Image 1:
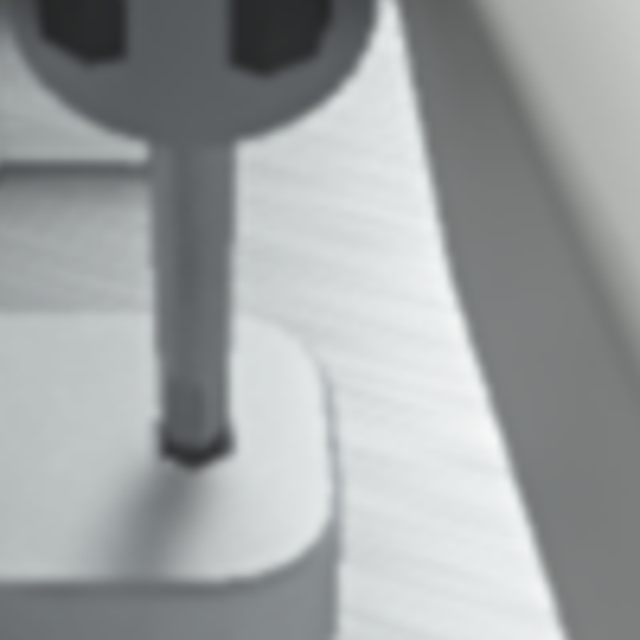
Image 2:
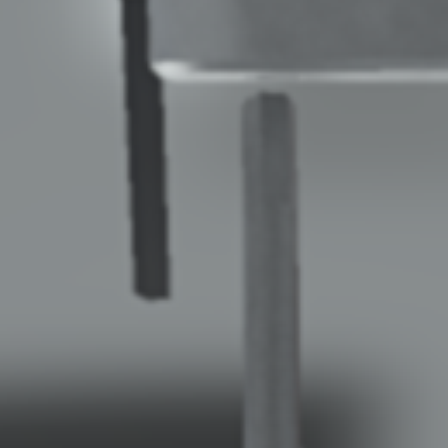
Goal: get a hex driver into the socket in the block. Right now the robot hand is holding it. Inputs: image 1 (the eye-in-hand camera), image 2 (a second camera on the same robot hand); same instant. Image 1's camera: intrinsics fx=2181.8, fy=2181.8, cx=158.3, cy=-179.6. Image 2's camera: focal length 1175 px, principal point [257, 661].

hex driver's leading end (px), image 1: [193, 416]
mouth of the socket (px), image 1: [193, 437]
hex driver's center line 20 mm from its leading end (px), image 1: [193, 274]
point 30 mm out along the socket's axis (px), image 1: [194, 85]
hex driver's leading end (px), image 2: [269, 101]
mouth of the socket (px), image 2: [269, 77]
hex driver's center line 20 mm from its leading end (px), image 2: [271, 322]
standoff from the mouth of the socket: 2.0 mm
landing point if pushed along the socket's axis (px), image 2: [269, 77]
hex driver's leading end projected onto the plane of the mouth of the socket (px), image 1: [193, 437]
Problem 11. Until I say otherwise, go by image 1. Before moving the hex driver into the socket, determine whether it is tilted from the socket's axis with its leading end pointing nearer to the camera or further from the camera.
further
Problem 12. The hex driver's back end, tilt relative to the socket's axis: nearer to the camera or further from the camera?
nearer
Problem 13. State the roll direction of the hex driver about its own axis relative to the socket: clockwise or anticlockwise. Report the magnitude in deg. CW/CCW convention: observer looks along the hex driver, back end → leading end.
Unclear from this view: probably between 12.0° anticlockwise and 41.0° anticlockwise. A closer look or another angle would help.
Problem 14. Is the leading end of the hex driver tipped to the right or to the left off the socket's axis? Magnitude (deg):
0.1° right
